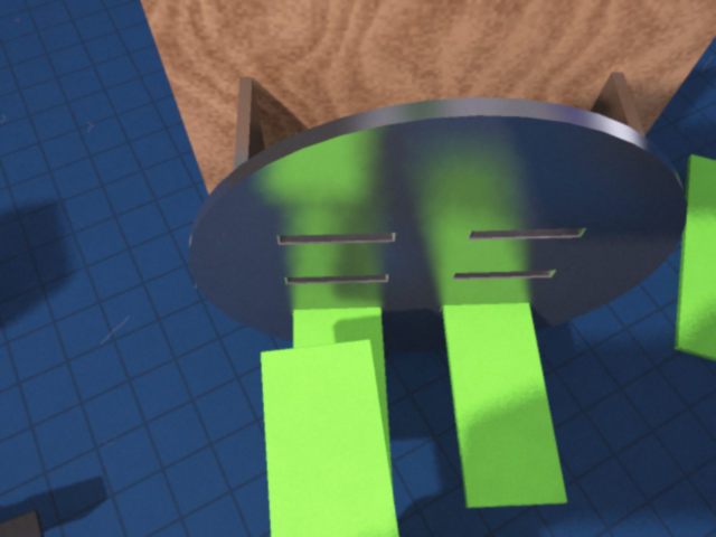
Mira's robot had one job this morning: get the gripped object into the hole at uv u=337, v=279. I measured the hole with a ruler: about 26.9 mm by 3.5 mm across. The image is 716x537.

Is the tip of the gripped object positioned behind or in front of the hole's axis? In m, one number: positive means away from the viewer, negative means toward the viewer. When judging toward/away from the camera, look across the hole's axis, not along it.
-0.0070
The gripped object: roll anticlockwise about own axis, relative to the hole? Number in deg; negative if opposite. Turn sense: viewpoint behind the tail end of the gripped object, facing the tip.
0.9
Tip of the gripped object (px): (315, 347)
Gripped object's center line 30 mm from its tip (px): (329, 477)
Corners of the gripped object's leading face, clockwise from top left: (260, 351), (369, 338), (369, 342), (262, 355)
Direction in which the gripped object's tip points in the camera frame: [-0.13, -0.88, 0.45]
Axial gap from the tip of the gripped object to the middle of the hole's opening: 0.0214 m
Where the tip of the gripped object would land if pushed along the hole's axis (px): (315, 268)
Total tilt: 4.9°
